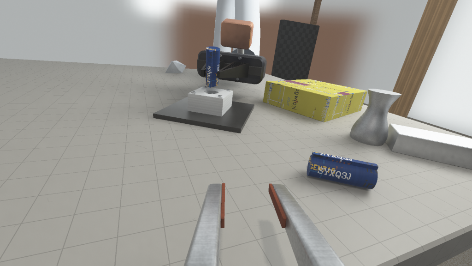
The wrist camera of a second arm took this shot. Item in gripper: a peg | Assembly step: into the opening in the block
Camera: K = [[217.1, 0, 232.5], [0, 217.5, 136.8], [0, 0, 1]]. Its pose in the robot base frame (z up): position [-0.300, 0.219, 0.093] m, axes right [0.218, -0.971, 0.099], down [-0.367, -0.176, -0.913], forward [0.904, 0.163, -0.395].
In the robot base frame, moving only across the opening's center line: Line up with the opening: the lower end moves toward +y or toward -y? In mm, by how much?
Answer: 1 mm -y
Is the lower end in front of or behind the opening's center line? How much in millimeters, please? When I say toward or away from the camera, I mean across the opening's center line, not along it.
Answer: Can't tell exactly from this view: somewhere between 17 mm in front and 10 mm behind. A closer look or another angle would help.
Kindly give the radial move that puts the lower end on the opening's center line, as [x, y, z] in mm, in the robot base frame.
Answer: [-4.6, -1.0, 0.0]
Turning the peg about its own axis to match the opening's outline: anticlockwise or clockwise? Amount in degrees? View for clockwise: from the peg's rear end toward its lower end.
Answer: Can't tell exactly from this view: probably between 17° clockwise and 15° anticlockwise. I'd look again from closer, or from another side.
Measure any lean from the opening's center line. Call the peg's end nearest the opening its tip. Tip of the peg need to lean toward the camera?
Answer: Yes
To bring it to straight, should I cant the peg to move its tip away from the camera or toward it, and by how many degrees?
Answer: Tip toward the camera, 17°
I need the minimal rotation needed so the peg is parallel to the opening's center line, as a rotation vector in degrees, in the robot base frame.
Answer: [-4, 16, 0]
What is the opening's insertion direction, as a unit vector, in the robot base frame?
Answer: [0.00, 0.00, -1.00]
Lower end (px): (212, 83)
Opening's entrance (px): (211, 91)
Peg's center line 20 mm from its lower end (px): (212, 69)
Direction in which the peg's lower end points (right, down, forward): [-0.09, 0.76, 0.64]
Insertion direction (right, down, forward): [-0.10, 0.91, 0.39]
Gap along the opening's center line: 10 mm
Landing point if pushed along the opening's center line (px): (211, 91)
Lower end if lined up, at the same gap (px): (211, 84)
